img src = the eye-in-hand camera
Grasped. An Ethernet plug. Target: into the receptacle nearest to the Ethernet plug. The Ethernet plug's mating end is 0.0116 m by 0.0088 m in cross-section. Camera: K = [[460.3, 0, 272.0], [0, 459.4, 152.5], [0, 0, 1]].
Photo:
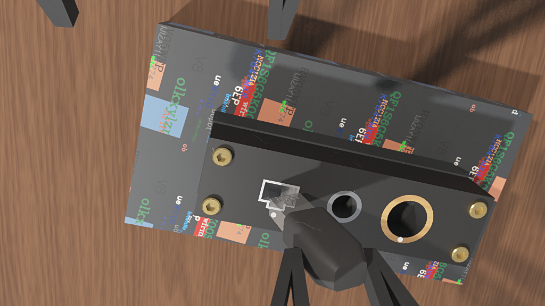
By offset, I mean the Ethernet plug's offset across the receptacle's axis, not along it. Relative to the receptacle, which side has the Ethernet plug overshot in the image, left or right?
Right
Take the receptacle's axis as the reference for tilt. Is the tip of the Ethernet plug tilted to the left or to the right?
The tip is tilted to the left.
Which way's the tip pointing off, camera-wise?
Toward the camera.
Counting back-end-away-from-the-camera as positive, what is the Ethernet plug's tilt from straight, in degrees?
10 degrees
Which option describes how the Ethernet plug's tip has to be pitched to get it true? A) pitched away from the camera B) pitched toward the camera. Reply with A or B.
A
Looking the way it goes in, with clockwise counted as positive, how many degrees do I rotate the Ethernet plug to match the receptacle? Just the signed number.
+13
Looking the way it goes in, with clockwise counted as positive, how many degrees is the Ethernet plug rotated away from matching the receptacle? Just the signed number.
-13
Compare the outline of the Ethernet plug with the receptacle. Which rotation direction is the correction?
Clockwise
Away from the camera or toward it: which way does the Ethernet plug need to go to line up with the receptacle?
toward
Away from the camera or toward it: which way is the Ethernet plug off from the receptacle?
away
